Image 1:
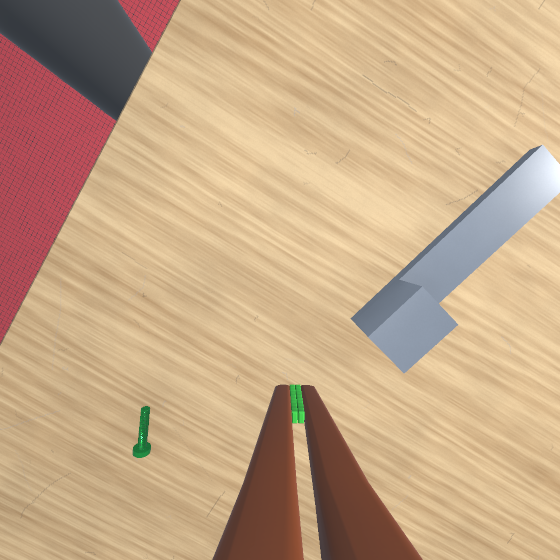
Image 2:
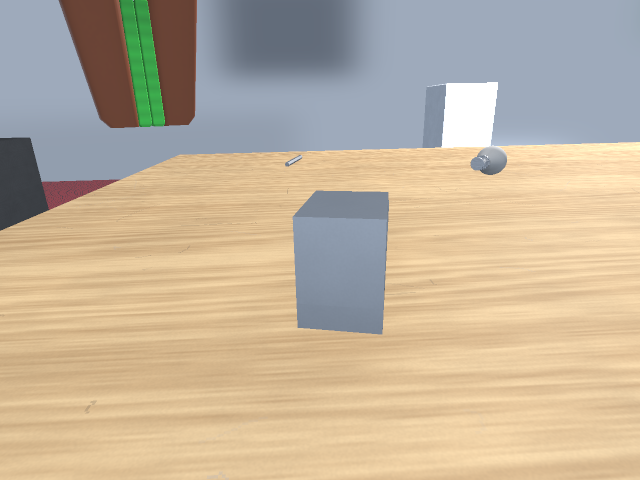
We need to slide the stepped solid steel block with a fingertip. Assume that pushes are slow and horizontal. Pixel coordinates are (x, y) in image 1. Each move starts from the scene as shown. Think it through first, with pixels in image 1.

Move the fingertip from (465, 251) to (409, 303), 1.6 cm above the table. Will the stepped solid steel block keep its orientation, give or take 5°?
Center of mass: (432, 283)
Looking along the push, its line passes 0.2 cm right of the center of mass.
That leaves almost no lever to turn it.
Answer: Yes

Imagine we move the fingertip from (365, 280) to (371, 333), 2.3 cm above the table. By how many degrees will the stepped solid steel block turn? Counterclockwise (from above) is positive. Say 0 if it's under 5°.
Center of mass: (432, 283)
Looking along the push, its line passes 4.3 cm right of the center of mass.
Pushing on the right turns it counterclockwise.
Answer: 12

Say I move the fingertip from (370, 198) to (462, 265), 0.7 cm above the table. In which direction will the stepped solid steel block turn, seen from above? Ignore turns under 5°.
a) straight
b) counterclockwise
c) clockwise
Center of mass: (432, 283)
Looking along the push, its line passes 2.1 cm left of the center of mass.
Pushing on the left turns it clockwise.
Answer: c
